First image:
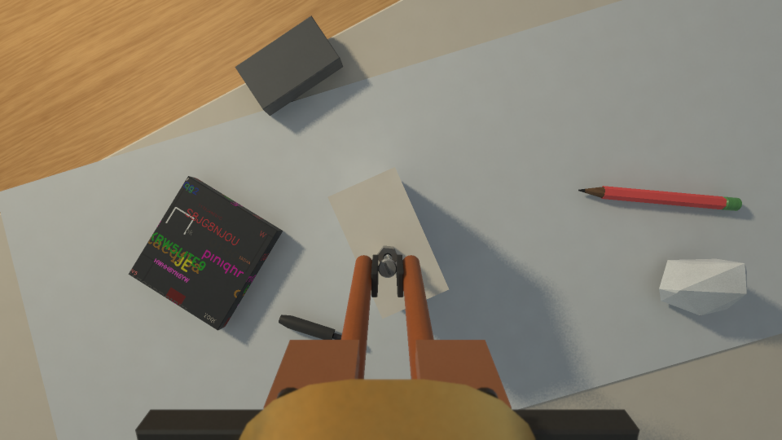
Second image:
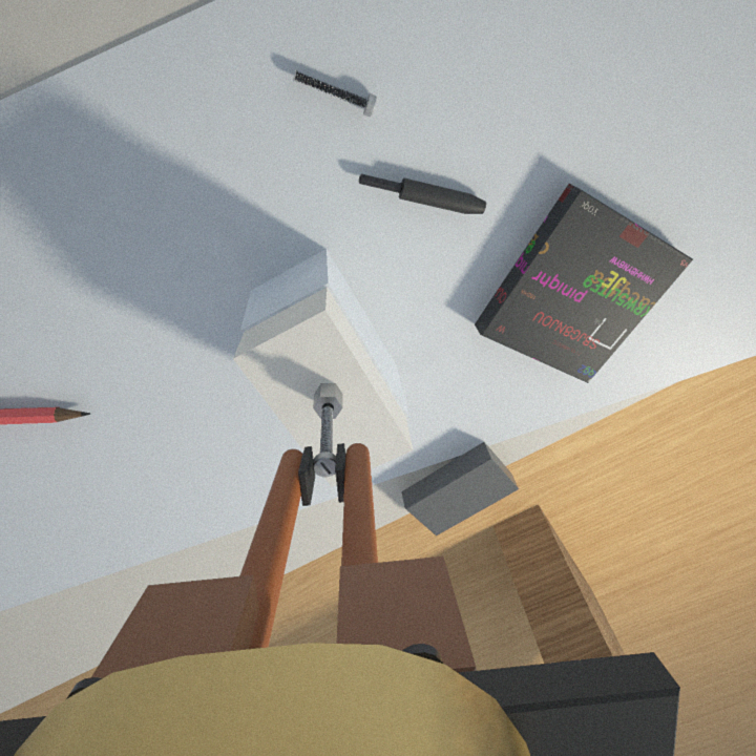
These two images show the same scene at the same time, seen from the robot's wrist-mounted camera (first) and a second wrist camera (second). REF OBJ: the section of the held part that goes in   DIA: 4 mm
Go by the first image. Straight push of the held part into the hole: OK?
Yes. It's lined up and straight, so guide it straight in.
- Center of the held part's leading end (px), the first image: [387, 258]
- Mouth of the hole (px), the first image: [387, 257]
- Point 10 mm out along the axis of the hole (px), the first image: [387, 260]
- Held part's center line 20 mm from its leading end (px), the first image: [387, 264]
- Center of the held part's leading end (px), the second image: [327, 411]
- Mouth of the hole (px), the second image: [327, 407]
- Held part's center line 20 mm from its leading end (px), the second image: [326, 446]
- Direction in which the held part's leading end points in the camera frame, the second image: [-0.07, -0.49, 0.87]
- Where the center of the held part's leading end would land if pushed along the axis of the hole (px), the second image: [327, 407]
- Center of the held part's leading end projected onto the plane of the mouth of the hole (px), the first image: [387, 257]
